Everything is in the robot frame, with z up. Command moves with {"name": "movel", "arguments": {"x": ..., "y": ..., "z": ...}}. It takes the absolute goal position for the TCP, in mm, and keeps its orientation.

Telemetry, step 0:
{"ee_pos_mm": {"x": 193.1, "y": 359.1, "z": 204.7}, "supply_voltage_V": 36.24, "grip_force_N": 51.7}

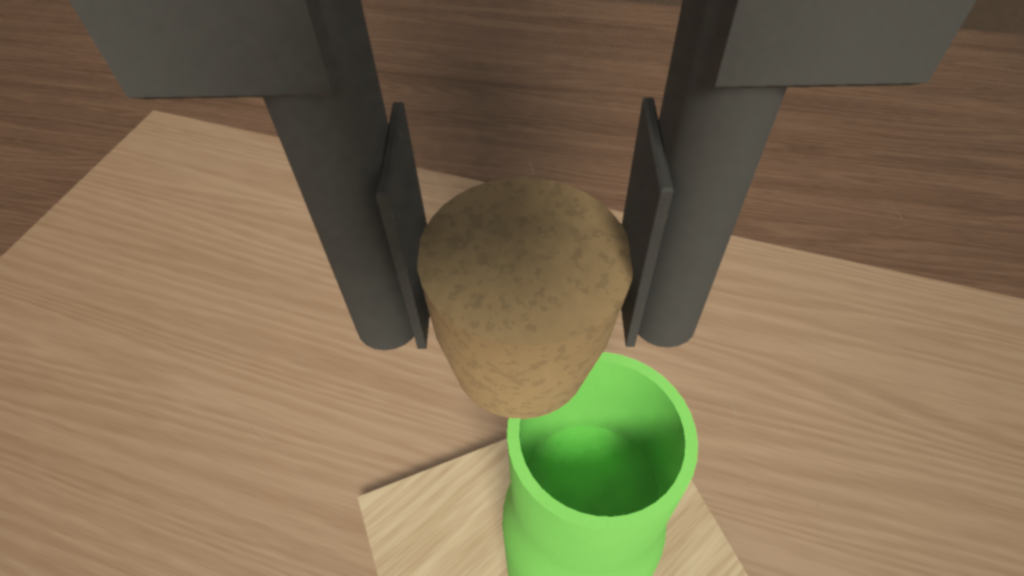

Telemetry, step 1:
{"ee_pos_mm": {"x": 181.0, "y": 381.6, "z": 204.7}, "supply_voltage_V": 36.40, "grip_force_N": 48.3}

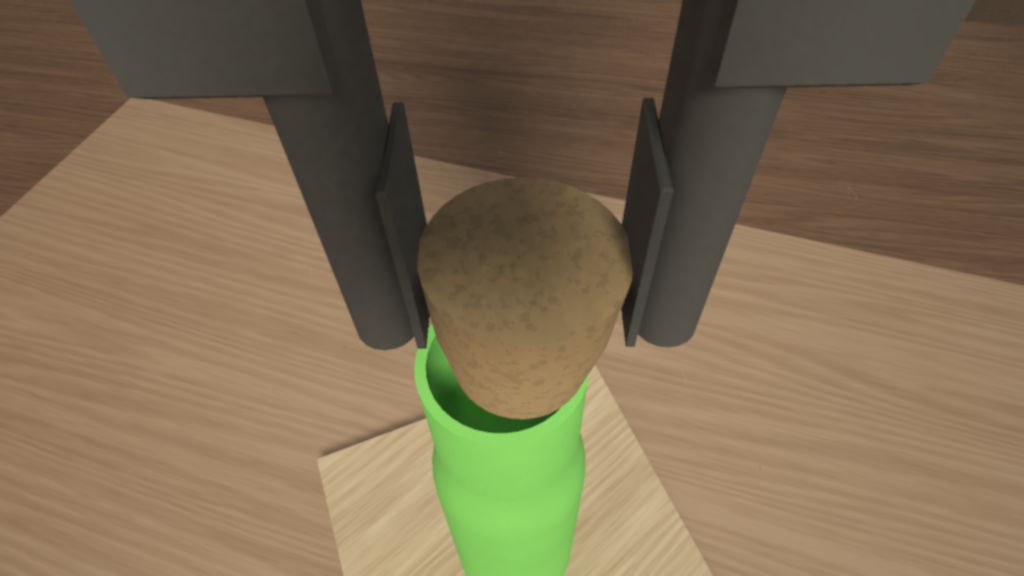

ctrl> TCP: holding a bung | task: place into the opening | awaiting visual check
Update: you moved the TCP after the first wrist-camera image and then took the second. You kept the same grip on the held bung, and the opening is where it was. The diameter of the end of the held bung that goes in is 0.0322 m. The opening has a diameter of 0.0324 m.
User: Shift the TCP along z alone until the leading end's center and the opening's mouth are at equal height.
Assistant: {"name": "movel", "arguments": {"x": 181.0, "y": 381.6, "z": 196.7}}
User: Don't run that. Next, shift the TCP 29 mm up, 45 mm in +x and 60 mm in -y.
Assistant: {"name": "movel", "arguments": {"x": 226.0, "y": 321.6, "z": 233.7}}
